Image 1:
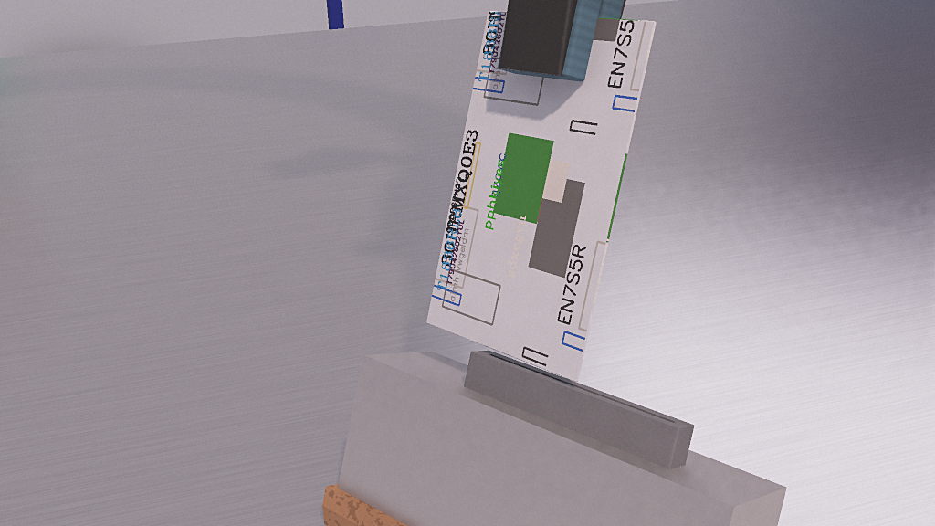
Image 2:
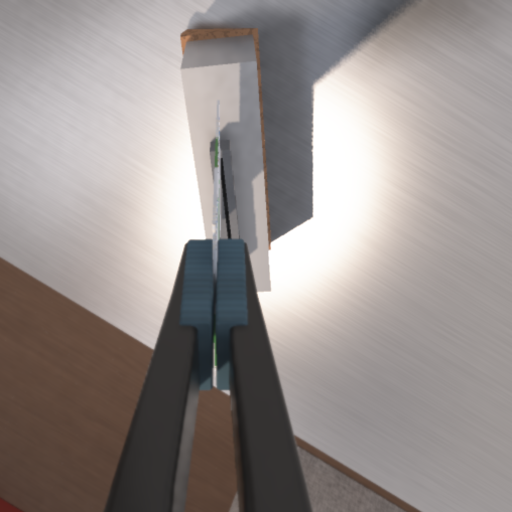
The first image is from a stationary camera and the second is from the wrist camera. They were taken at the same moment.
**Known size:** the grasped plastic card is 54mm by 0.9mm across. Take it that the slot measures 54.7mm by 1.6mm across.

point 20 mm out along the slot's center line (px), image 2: (227, 243)
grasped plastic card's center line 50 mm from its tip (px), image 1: (536, 159)
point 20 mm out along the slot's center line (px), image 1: (592, 306)
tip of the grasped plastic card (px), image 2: (218, 166)
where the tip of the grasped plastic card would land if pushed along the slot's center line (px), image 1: (495, 357)
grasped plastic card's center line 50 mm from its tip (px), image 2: (217, 236)
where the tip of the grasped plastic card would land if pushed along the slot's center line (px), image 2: (219, 164)

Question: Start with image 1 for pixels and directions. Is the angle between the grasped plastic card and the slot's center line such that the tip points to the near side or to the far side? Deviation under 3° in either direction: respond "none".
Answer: none

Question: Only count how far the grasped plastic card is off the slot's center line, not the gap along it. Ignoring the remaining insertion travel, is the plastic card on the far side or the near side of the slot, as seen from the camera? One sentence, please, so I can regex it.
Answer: It is on the far side.

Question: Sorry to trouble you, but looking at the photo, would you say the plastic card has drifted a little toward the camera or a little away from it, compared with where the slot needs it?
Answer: away

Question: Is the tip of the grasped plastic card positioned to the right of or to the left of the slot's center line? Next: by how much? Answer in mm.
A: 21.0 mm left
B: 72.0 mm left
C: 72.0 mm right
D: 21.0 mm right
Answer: A

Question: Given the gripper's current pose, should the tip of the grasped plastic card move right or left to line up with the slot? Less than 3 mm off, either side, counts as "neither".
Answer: right
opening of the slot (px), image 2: (227, 217)

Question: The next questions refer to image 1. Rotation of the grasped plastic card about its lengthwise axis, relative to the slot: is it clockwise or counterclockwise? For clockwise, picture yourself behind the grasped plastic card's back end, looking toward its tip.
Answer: clockwise
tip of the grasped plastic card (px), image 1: (496, 350)
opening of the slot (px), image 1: (575, 385)
